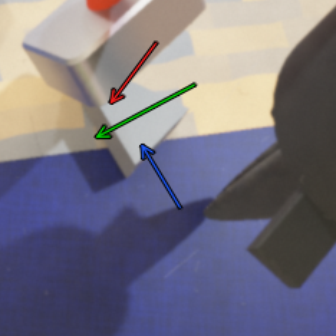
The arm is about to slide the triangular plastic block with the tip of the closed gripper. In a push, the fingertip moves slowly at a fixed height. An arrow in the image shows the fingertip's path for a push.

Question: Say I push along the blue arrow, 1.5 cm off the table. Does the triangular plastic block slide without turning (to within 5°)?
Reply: Yes.
